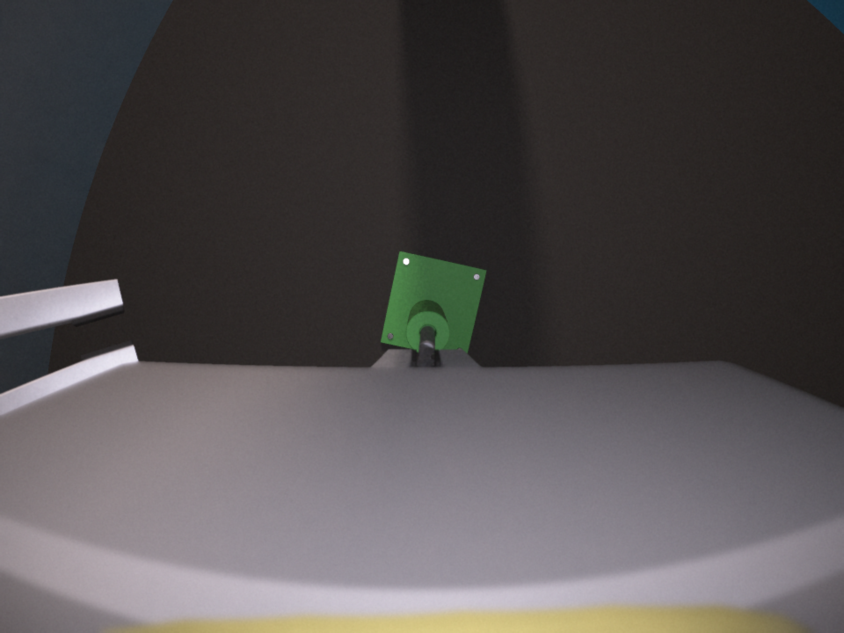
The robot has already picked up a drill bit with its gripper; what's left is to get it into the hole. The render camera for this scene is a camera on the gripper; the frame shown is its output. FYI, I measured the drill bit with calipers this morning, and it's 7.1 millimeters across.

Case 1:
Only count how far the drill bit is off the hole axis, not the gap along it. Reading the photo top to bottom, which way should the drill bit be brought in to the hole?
Toward the bottom
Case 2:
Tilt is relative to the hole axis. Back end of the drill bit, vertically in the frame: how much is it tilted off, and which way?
2.5°, down
